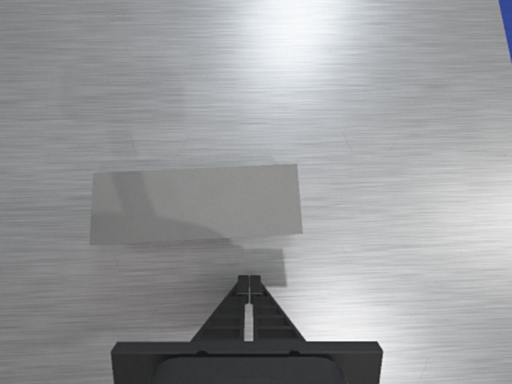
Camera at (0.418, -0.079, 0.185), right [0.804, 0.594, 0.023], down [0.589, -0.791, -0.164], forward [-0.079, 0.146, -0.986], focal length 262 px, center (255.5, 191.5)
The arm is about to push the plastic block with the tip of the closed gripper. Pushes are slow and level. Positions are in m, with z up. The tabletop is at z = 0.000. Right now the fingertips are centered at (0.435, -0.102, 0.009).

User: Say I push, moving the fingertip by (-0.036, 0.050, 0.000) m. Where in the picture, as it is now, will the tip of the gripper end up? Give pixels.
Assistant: (251, 185)

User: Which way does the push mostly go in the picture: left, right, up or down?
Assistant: up

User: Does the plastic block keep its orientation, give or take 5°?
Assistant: No.

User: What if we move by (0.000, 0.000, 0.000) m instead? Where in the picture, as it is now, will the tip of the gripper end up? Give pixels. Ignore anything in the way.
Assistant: (249, 280)

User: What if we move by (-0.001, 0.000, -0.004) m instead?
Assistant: (248, 277)

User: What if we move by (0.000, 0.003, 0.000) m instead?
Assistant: (252, 275)

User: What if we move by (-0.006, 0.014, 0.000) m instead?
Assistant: (255, 255)
